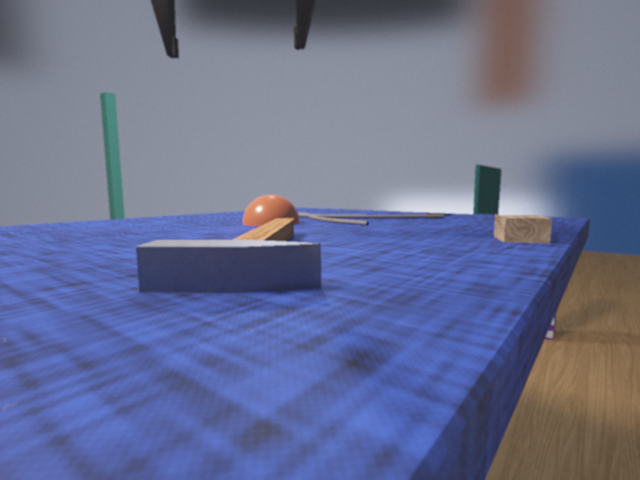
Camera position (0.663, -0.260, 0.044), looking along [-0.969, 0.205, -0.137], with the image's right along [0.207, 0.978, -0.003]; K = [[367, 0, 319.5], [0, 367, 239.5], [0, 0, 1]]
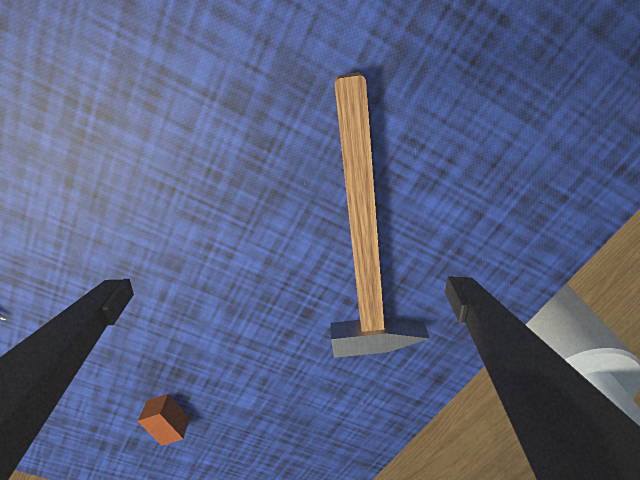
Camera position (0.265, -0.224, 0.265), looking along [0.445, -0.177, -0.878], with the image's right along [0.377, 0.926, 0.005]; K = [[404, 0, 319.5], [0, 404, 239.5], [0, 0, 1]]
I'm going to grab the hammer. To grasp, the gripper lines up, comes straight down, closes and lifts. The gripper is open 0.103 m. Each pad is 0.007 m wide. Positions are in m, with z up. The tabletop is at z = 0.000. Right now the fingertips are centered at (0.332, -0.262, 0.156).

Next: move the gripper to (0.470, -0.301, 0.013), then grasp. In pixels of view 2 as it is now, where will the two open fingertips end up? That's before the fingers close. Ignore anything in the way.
(262, 328) and (390, 327)

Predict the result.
A finger hits the hammer on the way in.

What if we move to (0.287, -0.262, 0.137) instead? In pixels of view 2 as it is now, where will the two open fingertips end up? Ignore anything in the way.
(73, 145) and (395, 143)

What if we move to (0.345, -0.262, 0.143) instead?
(165, 291) and (443, 289)
